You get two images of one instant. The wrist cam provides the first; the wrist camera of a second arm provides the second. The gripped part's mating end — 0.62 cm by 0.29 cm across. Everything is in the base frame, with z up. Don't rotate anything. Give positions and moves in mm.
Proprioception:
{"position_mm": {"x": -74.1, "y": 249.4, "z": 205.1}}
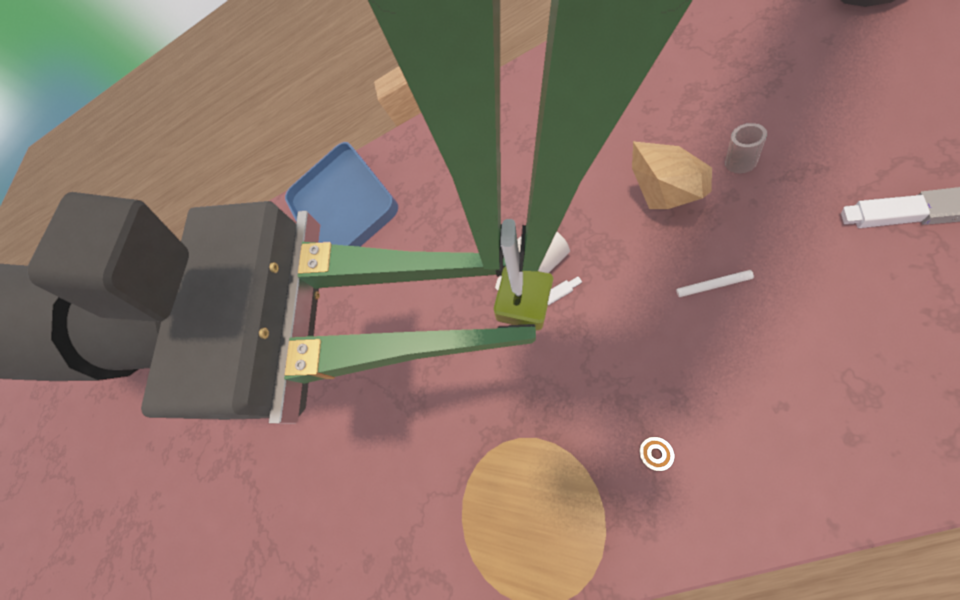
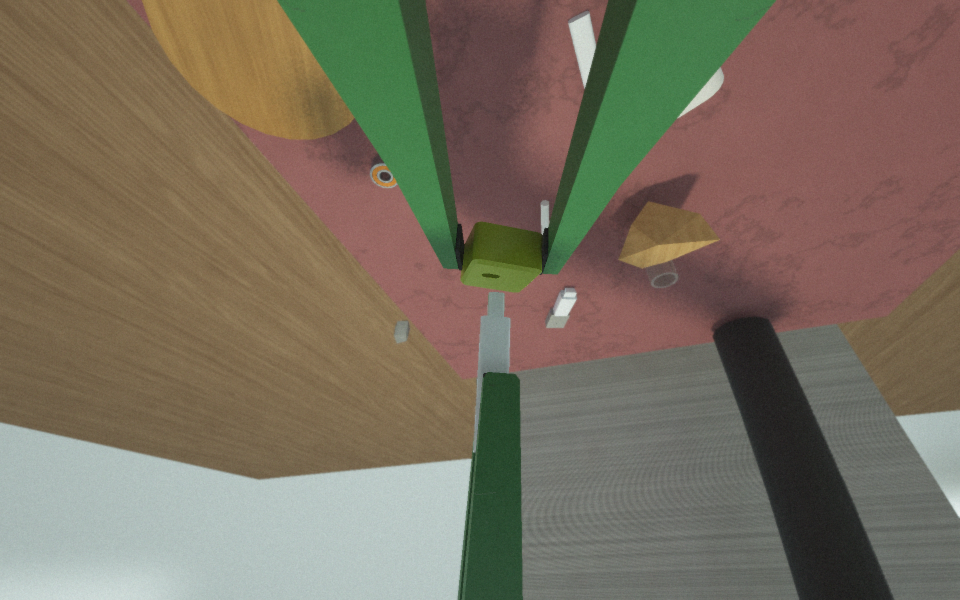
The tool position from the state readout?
{"x": -74.1, "y": 249.4, "z": 205.1}
